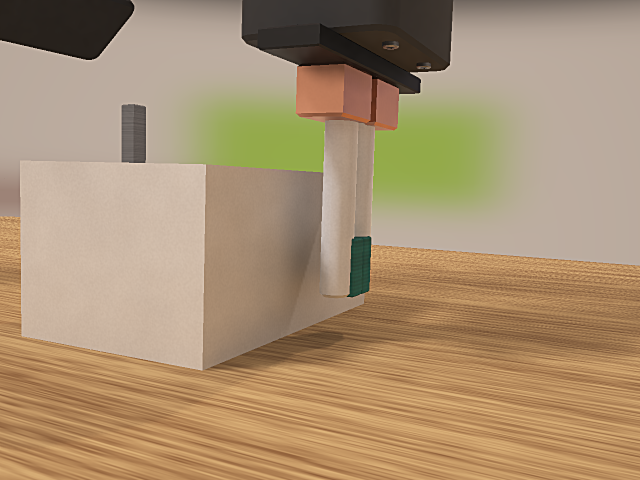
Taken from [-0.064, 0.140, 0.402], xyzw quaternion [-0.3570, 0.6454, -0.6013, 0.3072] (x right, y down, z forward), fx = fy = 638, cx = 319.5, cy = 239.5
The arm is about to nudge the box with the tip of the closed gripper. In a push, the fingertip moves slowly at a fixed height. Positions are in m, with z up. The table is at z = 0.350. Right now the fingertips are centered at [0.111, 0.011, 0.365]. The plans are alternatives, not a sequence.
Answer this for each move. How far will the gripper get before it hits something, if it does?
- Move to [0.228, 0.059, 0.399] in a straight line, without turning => About 0.012 m
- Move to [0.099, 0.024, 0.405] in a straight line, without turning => All the way
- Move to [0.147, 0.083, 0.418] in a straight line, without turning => About 0.015 m
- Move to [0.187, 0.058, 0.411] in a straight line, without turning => About 0.012 m
